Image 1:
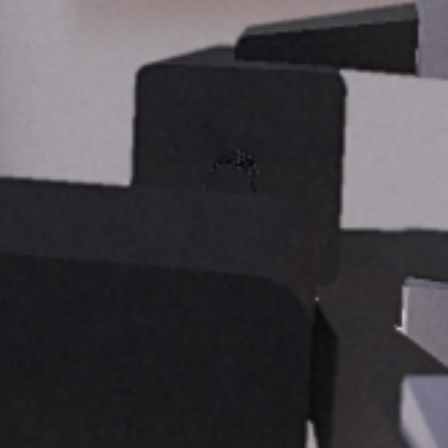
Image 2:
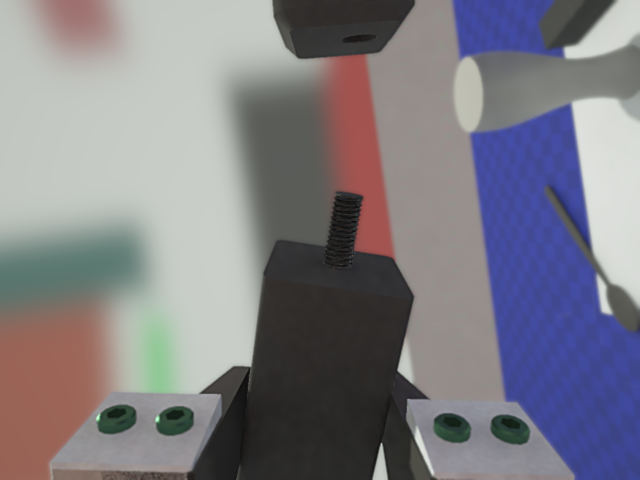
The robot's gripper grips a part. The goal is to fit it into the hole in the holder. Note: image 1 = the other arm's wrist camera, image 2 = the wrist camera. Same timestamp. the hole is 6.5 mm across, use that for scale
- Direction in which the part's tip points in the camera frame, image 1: [-0.17, 0.00, -0.99]
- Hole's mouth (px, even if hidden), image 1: [160, 262]

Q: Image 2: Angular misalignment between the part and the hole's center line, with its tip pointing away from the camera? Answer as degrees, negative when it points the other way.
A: -0.4
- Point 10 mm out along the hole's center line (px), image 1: [176, 219]
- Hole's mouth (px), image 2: [359, 39]
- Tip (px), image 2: [349, 193]

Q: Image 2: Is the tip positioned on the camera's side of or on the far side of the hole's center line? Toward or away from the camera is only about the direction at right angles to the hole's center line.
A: Camera's side
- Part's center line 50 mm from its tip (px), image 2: [310, 419]

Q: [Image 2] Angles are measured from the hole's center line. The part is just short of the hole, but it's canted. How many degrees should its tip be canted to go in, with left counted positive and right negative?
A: +13.4°

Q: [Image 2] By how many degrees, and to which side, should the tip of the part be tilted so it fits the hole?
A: 13.4° to the left
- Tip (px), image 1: [227, 190]
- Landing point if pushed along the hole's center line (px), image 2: [339, 36]
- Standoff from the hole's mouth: 27.9 mm
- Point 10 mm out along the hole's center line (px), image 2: [362, 95]
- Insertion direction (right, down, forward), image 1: [-0.20, 0.23, -0.95]
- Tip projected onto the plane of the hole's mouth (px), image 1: [195, 302]
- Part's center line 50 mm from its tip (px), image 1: [250, 142]
